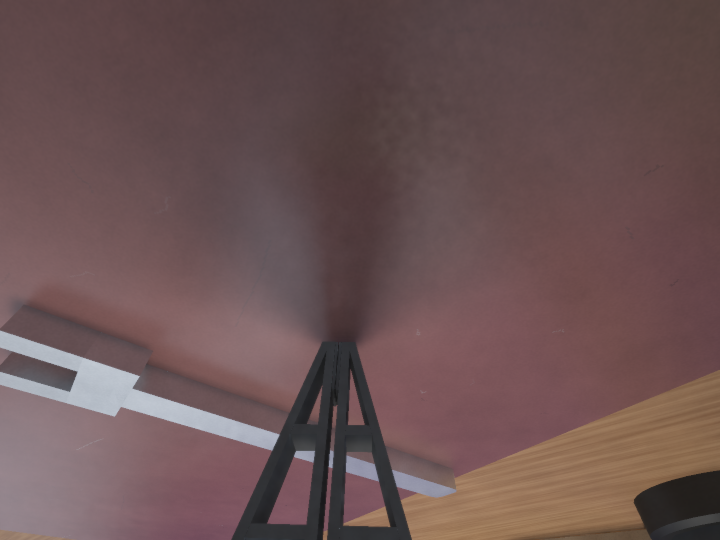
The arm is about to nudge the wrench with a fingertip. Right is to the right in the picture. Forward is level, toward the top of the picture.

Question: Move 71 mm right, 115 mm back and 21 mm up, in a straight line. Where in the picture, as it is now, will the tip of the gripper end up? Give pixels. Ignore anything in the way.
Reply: (485, 521)

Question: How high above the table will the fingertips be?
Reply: 25 mm

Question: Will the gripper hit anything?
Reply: No.

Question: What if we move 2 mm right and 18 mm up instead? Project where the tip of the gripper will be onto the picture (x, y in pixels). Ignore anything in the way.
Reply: (341, 402)

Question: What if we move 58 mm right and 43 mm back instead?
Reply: (483, 414)
